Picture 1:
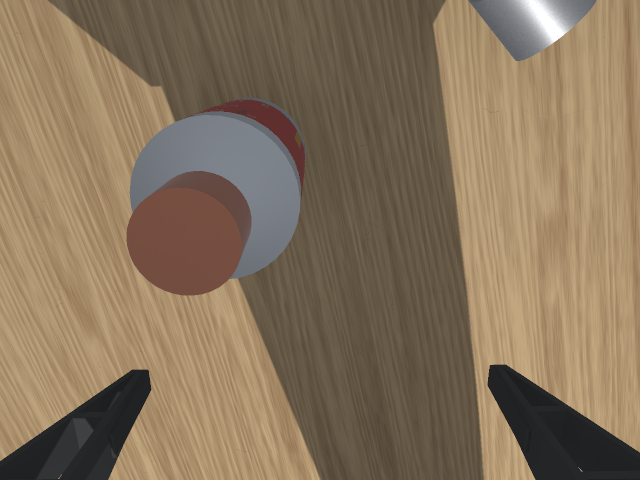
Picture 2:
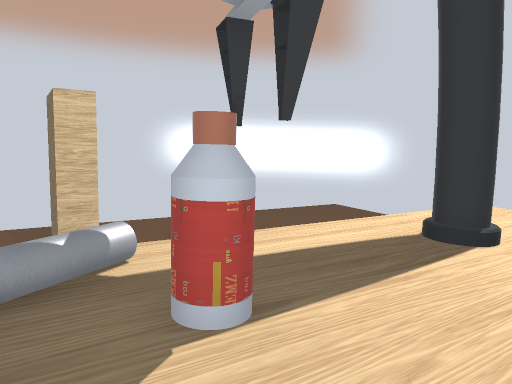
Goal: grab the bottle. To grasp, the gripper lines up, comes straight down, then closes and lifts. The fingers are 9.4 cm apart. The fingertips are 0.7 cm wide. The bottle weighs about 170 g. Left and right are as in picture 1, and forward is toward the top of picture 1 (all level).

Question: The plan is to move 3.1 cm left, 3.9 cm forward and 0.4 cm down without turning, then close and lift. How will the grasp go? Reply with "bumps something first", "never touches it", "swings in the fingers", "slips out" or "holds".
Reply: holds

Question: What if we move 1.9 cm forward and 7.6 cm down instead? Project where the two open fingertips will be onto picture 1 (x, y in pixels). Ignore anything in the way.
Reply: (203, 230) and (432, 227)

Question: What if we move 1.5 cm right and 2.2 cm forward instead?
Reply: (196, 308) and (552, 304)
